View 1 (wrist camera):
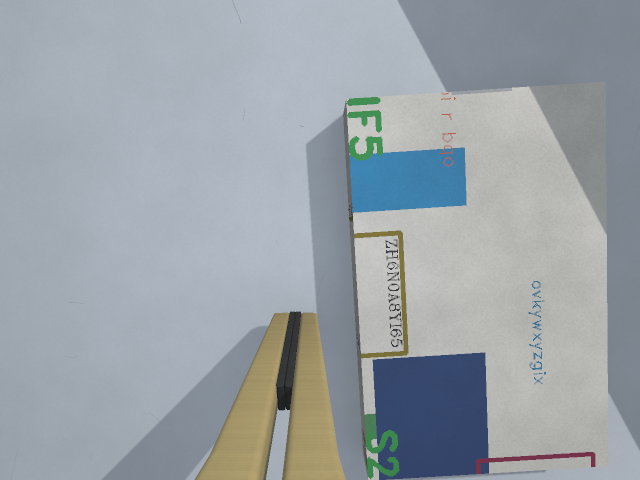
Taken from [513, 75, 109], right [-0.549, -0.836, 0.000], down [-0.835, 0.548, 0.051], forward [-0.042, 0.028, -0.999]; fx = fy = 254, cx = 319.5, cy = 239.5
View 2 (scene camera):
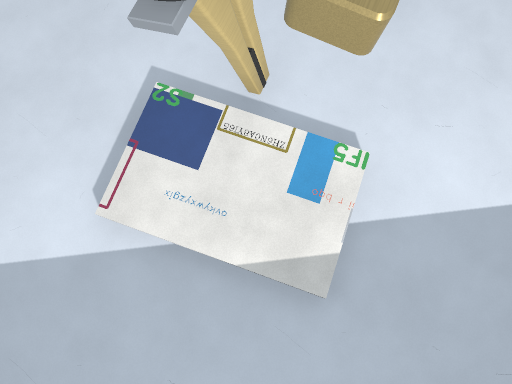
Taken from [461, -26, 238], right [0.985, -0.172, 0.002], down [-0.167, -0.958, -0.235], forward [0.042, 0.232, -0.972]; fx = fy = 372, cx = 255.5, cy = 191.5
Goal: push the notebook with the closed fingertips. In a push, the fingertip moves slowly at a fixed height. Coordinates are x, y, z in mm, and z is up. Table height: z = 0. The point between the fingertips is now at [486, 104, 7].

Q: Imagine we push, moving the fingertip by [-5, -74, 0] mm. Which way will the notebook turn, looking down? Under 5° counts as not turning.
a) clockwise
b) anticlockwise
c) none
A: a

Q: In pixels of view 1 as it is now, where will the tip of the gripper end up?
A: [455, 230]

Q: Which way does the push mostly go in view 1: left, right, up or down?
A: right

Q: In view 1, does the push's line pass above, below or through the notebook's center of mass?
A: Above it

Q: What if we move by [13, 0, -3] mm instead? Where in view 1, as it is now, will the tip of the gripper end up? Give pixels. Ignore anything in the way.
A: [279, 292]

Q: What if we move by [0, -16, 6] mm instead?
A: [330, 303]
